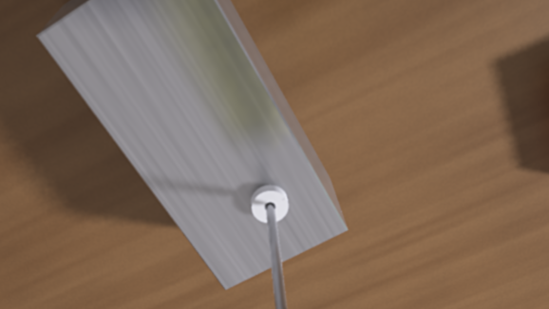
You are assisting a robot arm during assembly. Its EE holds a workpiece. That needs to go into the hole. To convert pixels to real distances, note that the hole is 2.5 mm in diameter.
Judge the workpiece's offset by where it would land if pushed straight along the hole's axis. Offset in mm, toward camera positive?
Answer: 1 mm

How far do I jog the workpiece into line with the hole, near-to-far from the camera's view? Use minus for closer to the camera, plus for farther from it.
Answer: +1 mm
